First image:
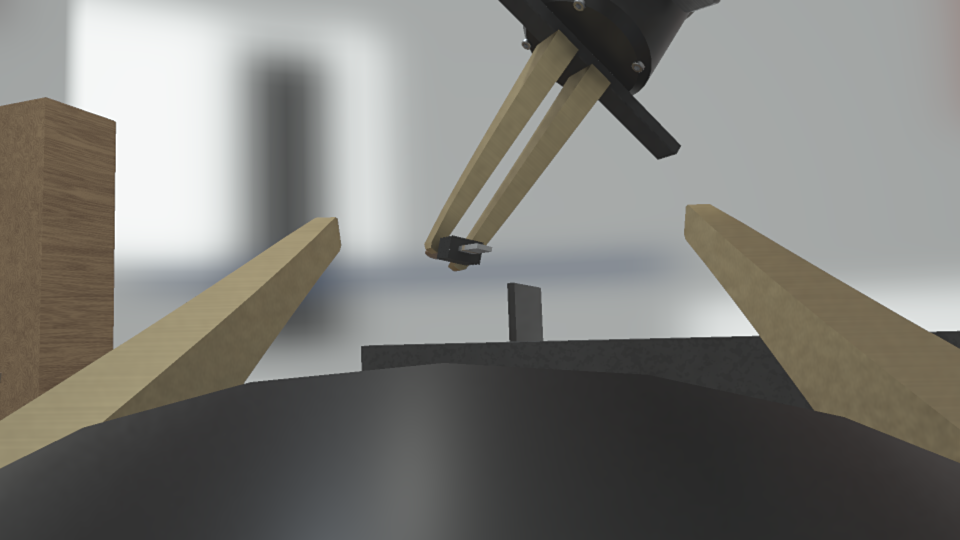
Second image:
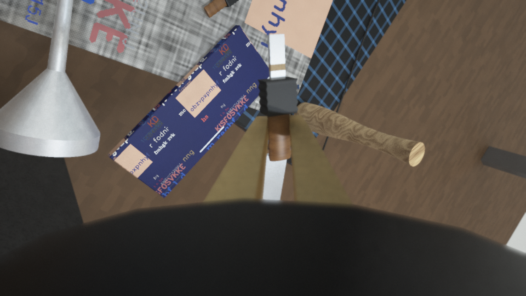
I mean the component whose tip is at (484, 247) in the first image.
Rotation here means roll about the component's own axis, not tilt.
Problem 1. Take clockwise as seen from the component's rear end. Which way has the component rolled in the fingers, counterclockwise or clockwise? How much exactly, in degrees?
Clockwise, 25 deg
